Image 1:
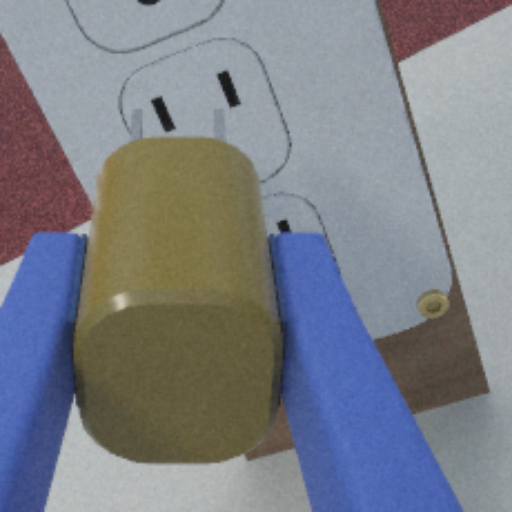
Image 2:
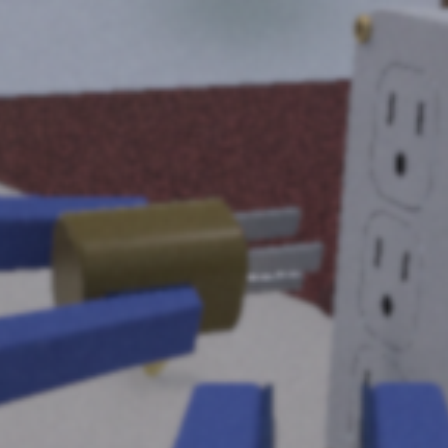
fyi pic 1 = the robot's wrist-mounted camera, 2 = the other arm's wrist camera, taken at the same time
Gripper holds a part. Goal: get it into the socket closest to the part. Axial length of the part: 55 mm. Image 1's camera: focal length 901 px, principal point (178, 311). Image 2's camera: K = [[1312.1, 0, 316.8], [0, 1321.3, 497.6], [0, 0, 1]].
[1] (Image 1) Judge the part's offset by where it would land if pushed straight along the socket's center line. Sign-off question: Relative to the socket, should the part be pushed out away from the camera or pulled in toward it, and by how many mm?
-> Out away from the camera, 4.5 mm
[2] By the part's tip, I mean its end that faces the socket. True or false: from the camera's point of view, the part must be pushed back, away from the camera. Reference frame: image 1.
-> True
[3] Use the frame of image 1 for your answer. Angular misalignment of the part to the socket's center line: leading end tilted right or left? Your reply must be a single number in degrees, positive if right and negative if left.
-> -1
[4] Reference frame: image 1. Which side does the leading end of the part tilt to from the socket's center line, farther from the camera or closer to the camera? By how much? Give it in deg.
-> 3 degrees closer
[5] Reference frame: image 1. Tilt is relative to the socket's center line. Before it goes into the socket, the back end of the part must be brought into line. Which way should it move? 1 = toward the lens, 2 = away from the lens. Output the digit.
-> 1
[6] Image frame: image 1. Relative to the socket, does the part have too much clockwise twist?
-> Yes.
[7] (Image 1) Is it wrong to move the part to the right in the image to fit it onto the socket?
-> No
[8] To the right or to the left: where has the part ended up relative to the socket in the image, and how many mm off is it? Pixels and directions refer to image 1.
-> To the left, 4.9 mm
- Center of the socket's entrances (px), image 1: (206, 126)
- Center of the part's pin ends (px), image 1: (178, 154)
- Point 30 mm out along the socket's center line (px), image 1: (209, 206)
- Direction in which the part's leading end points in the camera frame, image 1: [0.00, -0.62, 0.78]
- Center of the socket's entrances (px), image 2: (389, 281)
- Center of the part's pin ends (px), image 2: (304, 257)
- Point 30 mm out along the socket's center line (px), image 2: (272, 289)
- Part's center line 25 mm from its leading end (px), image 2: (200, 268)
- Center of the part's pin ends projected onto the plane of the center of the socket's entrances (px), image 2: (385, 252)
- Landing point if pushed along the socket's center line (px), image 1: (179, 103)
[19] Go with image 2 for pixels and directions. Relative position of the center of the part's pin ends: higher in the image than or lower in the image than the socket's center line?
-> Higher
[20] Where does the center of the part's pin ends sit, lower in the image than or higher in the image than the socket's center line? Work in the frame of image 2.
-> Higher
